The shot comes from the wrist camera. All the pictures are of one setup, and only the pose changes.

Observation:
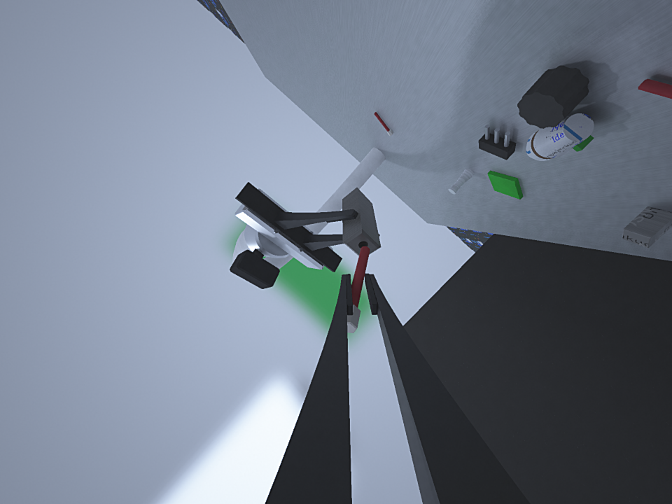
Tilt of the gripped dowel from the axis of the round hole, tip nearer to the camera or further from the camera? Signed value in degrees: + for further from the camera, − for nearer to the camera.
3
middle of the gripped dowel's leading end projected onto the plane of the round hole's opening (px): (364, 243)

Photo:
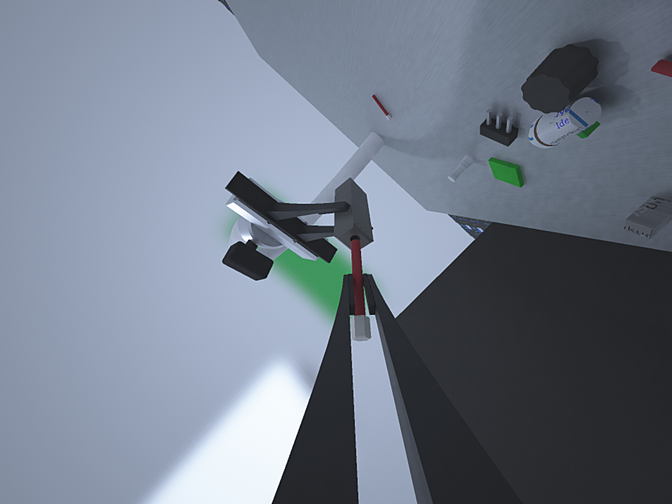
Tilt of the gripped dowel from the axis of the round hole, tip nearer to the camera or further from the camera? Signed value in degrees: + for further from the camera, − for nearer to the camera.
-13
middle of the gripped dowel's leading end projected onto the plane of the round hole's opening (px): (355, 236)

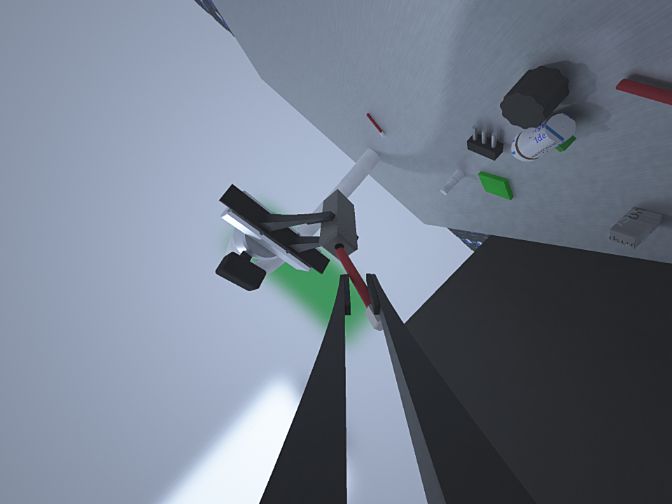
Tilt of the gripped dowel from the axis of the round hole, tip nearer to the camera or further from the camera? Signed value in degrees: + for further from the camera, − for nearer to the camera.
1
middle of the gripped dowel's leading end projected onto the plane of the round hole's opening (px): (339, 245)

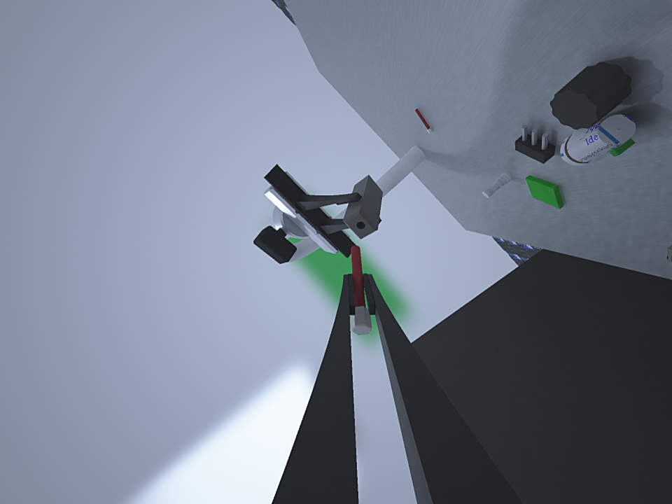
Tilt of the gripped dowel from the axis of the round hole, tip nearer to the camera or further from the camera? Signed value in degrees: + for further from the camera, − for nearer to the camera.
2
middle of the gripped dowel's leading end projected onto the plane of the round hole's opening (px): (360, 225)

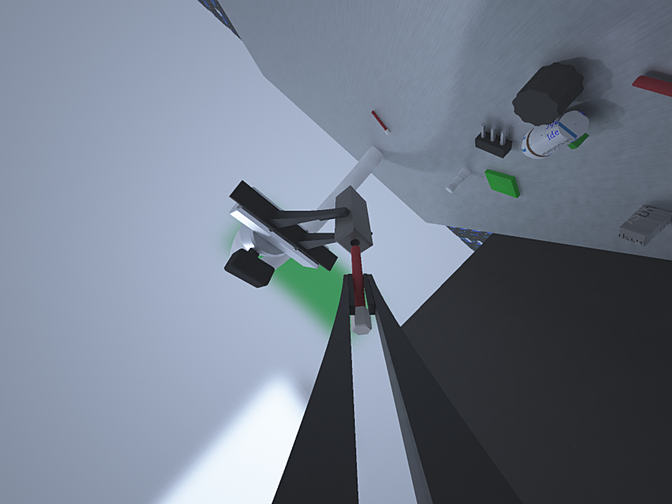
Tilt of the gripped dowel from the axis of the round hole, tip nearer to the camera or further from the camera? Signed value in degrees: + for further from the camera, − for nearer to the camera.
0
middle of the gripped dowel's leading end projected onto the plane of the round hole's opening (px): (355, 243)

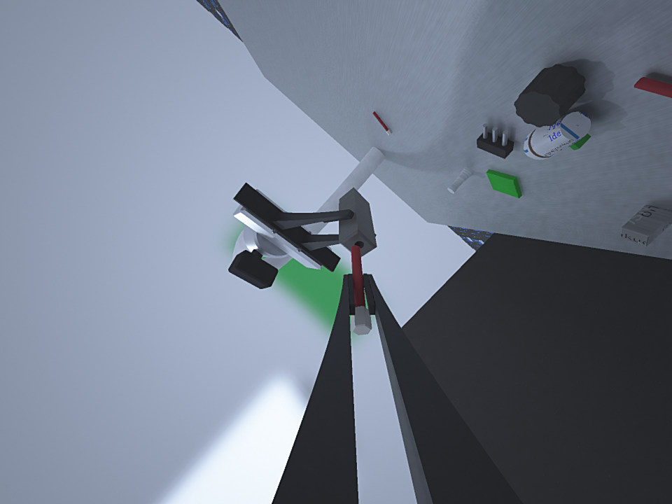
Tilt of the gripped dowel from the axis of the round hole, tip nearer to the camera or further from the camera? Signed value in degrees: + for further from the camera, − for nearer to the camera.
0
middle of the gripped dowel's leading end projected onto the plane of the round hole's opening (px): (355, 242)

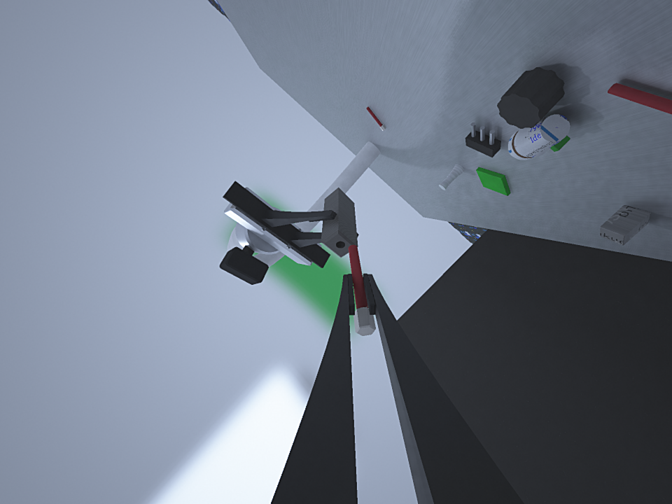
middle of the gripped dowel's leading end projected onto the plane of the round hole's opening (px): (352, 236)
